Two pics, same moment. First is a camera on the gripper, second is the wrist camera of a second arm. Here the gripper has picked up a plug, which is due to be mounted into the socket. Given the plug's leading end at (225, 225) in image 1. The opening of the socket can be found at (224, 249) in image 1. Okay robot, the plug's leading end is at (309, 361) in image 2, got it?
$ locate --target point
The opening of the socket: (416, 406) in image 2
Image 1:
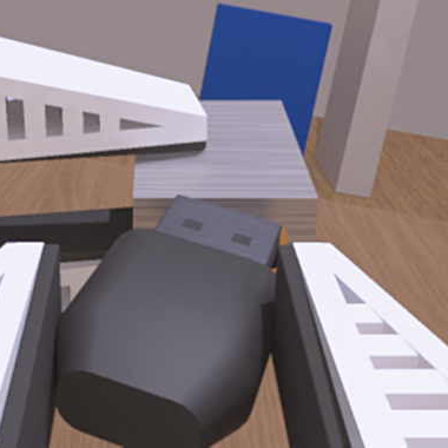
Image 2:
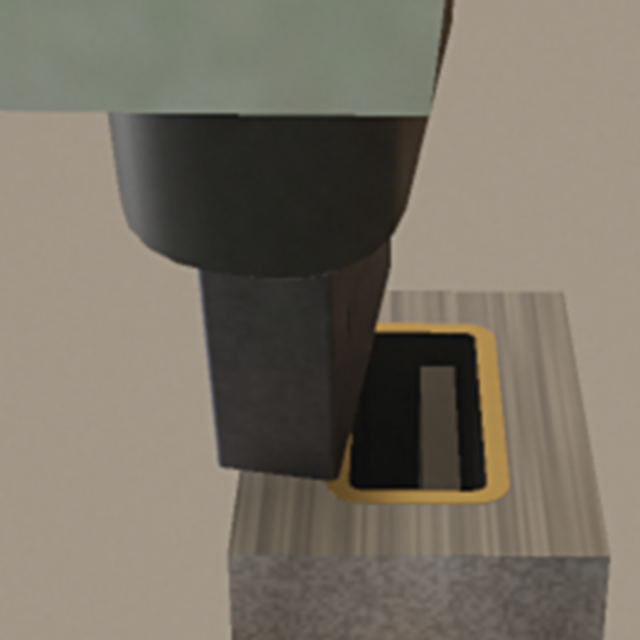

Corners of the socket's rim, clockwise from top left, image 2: (355, 332), (475, 333), (488, 493), (348, 492)
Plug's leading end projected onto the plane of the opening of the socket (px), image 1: (224, 217)
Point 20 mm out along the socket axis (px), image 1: (239, 358)

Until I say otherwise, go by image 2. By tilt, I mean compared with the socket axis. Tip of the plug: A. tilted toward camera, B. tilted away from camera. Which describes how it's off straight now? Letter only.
B
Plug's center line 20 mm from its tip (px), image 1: (173, 326)
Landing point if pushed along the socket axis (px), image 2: (310, 406)
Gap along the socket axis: 2 mm

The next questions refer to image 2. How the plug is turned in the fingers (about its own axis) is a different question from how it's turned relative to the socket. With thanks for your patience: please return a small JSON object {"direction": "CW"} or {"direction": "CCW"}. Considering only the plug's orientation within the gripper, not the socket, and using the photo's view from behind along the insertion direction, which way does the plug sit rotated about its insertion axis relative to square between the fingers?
{"direction": "CW"}

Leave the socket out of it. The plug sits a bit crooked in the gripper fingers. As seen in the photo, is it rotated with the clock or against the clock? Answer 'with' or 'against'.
with

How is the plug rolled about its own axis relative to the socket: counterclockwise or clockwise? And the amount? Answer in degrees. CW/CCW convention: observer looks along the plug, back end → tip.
9 deg clockwise

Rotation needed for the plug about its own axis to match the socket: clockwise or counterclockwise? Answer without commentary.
Counterclockwise
